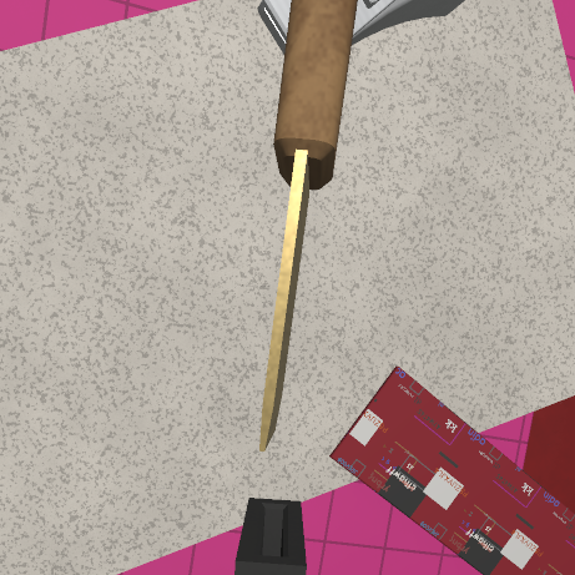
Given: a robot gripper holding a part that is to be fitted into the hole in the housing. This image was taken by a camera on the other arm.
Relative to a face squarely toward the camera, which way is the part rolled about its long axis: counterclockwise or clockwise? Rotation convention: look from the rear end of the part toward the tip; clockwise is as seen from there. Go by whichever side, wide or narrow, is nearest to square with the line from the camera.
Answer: clockwise
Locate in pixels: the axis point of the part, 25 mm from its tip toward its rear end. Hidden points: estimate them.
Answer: [285, 308]
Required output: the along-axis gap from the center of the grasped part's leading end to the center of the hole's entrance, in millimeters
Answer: 18
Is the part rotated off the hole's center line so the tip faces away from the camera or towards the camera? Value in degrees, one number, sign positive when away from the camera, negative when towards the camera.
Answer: -1.4
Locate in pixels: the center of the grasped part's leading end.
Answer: [268, 439]
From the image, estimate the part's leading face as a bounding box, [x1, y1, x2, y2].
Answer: [259, 429, 275, 451]
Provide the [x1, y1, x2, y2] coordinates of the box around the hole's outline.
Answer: [259, 504, 283, 554]
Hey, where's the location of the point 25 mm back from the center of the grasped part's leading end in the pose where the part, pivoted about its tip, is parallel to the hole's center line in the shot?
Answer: [275, 307]
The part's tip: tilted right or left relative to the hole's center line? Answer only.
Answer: left
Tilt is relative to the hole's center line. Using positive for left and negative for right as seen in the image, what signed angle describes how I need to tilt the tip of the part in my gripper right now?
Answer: -4.2°
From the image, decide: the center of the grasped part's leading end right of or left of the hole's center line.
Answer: left
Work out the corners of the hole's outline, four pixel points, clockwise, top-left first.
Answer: [265, 504], [283, 505], [283, 554], [259, 552]
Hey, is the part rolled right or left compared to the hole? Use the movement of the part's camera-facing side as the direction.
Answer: left
